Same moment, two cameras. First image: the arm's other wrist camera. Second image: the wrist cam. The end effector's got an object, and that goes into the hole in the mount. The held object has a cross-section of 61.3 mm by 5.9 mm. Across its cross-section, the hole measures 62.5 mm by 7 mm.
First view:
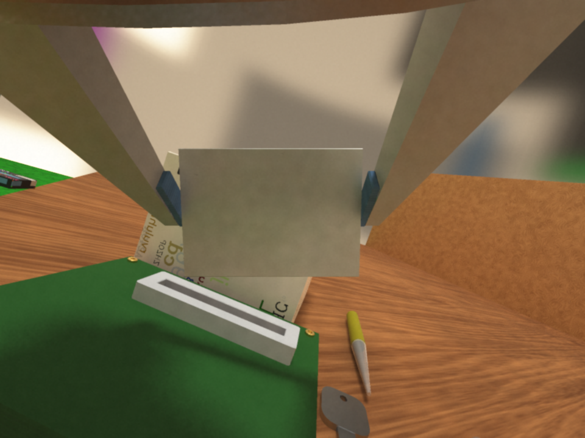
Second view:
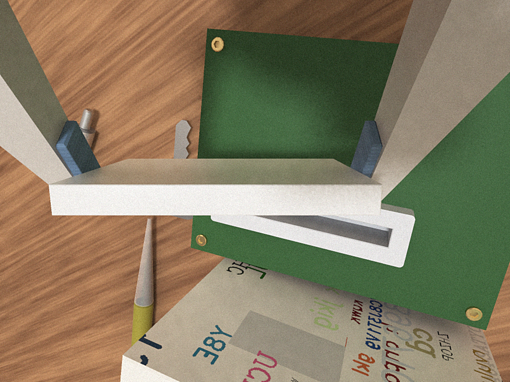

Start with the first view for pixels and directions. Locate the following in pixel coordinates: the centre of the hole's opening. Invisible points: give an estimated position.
[221, 305]
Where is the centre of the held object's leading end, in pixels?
[272, 274]
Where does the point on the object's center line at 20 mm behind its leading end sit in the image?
[272, 219]
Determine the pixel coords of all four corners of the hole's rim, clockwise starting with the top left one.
[157, 282], [166, 278], [286, 328], [284, 335]
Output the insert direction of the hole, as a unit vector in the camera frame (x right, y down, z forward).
[-0.34, 0.94, 0.06]
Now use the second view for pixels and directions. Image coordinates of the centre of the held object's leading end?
[231, 168]
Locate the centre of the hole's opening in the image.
[302, 218]
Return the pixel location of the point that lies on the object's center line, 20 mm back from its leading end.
[225, 178]
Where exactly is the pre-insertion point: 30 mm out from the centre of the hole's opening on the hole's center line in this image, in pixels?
[280, 248]
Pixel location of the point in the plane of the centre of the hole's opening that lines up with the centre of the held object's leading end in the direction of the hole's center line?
[261, 155]
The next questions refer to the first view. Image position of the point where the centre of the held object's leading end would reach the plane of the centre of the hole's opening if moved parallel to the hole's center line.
[246, 345]
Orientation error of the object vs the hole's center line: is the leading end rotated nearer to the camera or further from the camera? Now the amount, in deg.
2° further
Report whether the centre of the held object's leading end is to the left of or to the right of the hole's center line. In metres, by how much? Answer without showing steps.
0.0150 m right
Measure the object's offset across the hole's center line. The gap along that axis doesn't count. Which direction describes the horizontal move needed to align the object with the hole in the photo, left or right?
Left
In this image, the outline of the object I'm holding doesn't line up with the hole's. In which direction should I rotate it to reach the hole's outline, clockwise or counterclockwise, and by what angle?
Clockwise, 8°.
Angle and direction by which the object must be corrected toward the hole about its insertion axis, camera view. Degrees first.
8° clockwise
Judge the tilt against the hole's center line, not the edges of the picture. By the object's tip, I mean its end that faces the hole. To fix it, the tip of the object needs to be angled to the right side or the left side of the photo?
It needs to be angled to the left side.
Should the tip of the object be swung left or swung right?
It should be swung left.
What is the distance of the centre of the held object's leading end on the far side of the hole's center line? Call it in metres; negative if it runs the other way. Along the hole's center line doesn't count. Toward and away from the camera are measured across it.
-0.0239
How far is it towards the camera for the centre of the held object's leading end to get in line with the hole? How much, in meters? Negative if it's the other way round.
-0.0239
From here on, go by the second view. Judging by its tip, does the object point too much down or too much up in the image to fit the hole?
down
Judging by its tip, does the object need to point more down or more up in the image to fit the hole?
up
